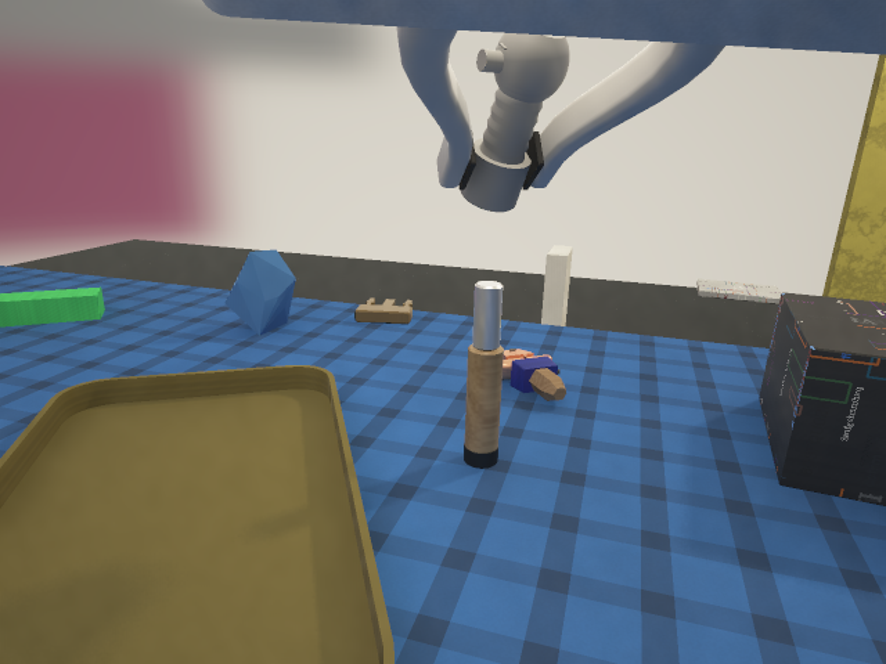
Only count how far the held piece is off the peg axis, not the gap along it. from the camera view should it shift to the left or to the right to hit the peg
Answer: to the right
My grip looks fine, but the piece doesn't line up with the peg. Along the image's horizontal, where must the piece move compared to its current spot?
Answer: To the right of it.
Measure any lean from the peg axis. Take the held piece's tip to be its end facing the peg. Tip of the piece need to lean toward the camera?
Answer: Yes
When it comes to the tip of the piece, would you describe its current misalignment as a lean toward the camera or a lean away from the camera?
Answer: Away
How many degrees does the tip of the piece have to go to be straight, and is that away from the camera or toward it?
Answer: 23°, toward the camera
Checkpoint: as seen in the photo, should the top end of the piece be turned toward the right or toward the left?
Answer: left
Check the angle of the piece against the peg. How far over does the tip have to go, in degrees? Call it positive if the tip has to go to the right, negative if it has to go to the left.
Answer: +14°
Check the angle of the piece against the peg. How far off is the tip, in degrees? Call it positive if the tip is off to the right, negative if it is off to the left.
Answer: -14°
